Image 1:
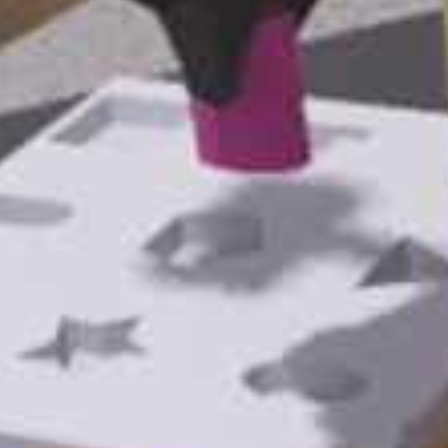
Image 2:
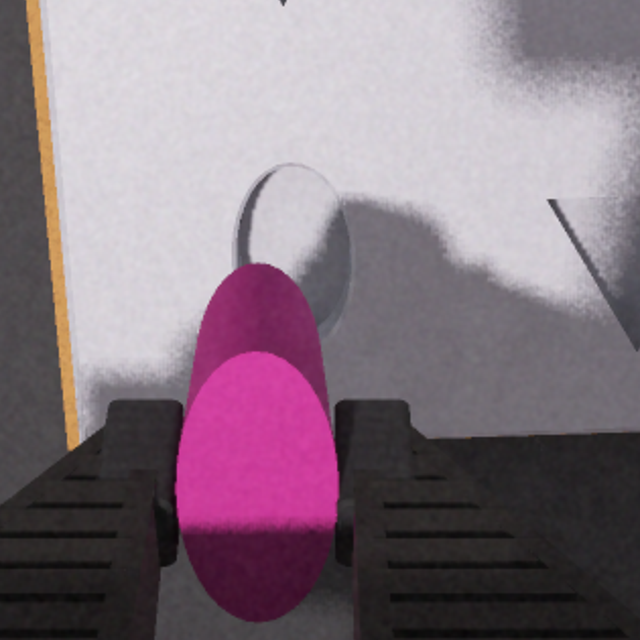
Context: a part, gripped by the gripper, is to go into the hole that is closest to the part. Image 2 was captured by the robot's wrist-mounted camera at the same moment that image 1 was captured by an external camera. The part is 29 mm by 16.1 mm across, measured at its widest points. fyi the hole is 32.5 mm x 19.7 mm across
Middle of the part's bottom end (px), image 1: (255,158)
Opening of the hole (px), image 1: (304,379)
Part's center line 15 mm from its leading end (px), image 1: (245,97)
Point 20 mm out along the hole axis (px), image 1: (293,307)
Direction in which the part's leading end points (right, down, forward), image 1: [0.06, 0.89, 0.46]
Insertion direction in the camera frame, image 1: [0.05, 0.87, 0.50]
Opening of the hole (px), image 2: (293,260)
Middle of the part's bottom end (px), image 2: (258,374)
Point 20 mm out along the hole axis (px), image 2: (291,295)
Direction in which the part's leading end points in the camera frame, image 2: [-0.04, -0.24, 0.97]
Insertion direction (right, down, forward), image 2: [0.00, -0.28, 0.96]
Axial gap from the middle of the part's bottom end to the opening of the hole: 60.7 mm
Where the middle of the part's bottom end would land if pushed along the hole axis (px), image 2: (273,248)
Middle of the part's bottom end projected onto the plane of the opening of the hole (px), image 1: (289,384)
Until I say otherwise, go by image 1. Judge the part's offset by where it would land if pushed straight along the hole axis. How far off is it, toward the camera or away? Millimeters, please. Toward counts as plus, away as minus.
+1.5 mm
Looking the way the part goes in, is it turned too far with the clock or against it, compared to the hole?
With it
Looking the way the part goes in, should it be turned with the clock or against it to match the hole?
Against it
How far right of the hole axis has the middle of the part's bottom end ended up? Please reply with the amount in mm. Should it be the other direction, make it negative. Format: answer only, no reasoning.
-3.8
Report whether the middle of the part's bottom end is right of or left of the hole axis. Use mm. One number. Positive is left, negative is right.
3.8
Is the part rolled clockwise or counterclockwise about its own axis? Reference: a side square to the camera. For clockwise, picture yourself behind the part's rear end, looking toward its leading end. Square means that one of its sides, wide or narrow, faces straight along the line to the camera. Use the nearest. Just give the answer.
Clockwise
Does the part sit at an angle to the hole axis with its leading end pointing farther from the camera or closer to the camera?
Closer
